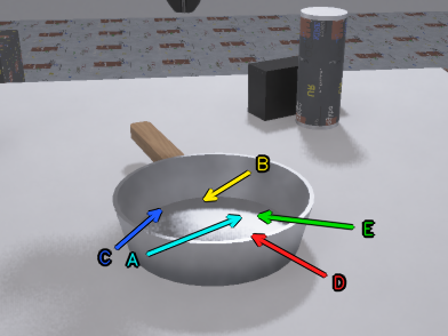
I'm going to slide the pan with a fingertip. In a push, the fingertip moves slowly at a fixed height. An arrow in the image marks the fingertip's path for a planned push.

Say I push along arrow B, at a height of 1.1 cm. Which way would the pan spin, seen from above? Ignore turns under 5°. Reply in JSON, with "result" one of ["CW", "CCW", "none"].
{"result": "CCW"}
